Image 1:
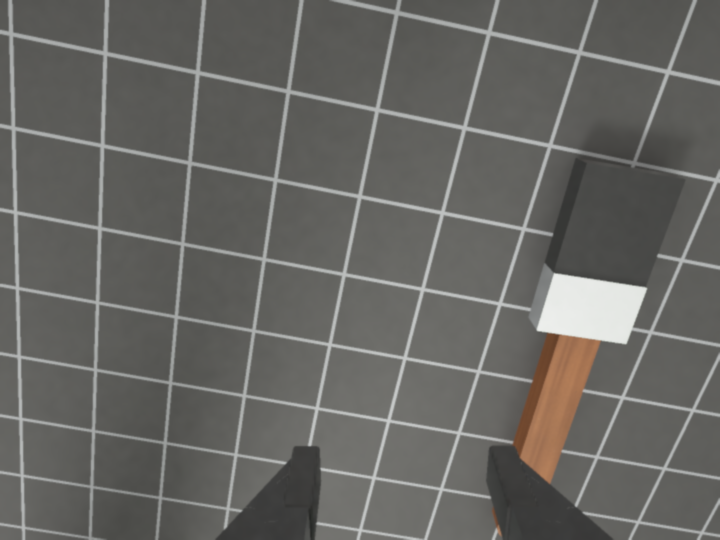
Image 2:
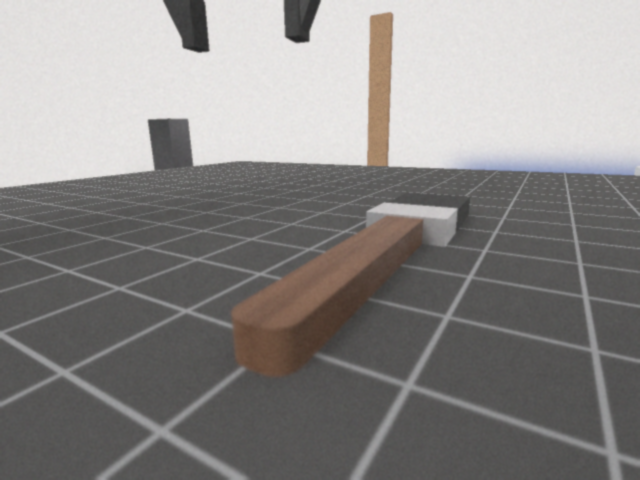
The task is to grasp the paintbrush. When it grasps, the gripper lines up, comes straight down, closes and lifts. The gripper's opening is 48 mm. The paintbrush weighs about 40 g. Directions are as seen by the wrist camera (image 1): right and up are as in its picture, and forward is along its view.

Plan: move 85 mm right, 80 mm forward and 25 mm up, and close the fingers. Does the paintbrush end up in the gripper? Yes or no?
Yes
